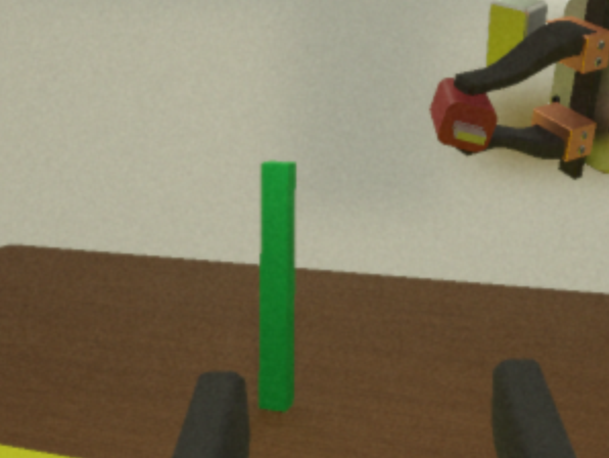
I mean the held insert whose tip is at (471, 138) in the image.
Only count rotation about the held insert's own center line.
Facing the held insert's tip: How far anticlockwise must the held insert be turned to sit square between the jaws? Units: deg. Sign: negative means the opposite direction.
14
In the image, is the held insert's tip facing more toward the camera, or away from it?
toward
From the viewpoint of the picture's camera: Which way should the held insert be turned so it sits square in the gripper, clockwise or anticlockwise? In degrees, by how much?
anticlockwise, 14°
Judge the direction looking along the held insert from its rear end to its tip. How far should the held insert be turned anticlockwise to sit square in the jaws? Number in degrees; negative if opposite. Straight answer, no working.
-14
